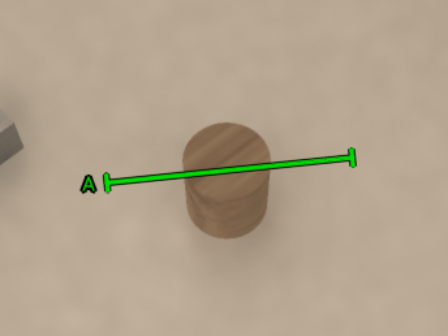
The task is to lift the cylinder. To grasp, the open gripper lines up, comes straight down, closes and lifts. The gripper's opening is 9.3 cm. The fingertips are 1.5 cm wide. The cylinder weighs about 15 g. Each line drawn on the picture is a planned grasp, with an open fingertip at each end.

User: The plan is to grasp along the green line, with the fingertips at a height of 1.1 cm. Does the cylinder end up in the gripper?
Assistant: Yes
